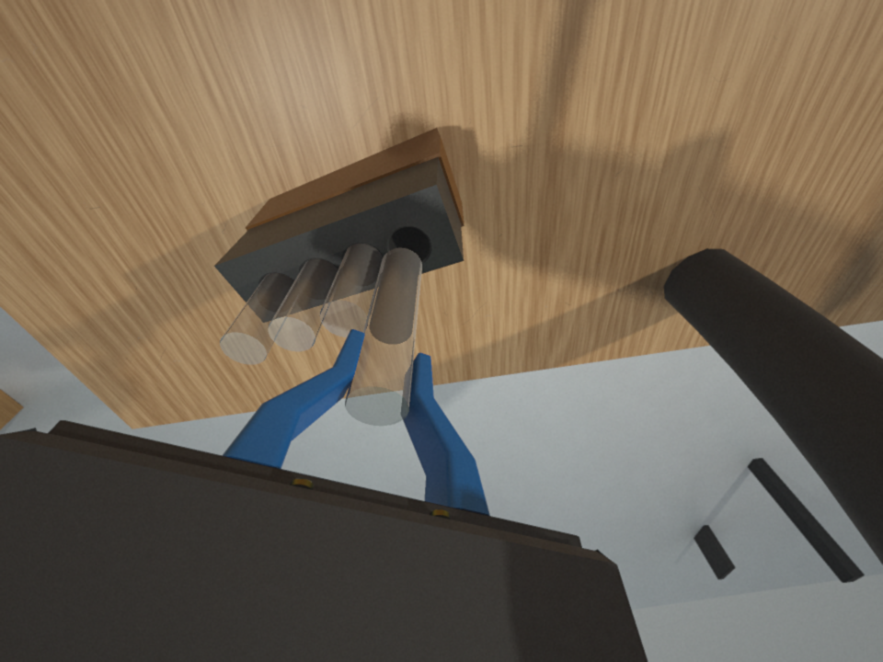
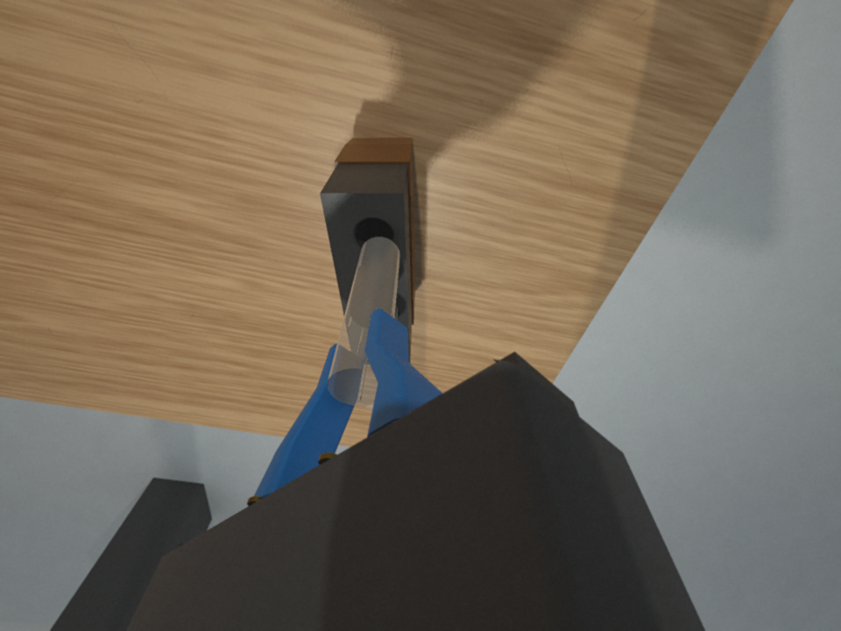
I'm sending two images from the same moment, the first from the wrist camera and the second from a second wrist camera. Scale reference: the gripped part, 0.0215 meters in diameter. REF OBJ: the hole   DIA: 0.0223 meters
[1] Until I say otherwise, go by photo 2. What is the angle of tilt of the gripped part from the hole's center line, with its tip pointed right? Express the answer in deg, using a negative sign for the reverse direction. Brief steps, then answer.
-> Tip at (380, 253)
50 mm back along its center line: (370, 310)
If it were straight, that would be at (370, 310)
The difference has a component of 0.9 px right
At about 2.25 px/mm, that's 0.9 / 2.25 = 0.4 mm
Its rear end leans asin(0.4 / 50) = 0° that way
=> 0
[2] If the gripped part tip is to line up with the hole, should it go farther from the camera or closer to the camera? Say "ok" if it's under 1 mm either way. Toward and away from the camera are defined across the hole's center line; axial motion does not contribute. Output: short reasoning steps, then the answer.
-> Photo 2: tip at (380, 253), hole at (374, 237)
Photo 1: tip at (402, 265), hole at (409, 247)
Let g be the gap along the axis, d the offset away from photo 2's camera, and s the offset to the right in photo 2
s ≈ 5.4 mm
In photo 2 it looks 7.7 mm out along the axis: 0.48 g + 0.88 d - 0.02 s = 7.7
In photo 1 it looks -2.2 mm across the axis (right is positive): -0.96 d + 0.27 s = -2.2
Solving: g = 9.3 mm, d = 3.8 mm
=> Closer
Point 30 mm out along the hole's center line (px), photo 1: (404, 277)
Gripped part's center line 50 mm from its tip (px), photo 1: (391, 325)
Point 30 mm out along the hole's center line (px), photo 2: (367, 265)
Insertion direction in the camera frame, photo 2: [0.01, -0.65, 0.76]
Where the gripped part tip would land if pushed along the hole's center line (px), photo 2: (382, 245)
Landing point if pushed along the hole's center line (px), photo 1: (403, 256)
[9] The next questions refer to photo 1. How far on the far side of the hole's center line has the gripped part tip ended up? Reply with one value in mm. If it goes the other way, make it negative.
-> 6.3
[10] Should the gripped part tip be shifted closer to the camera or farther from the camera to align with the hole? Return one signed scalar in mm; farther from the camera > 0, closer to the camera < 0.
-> -6.3
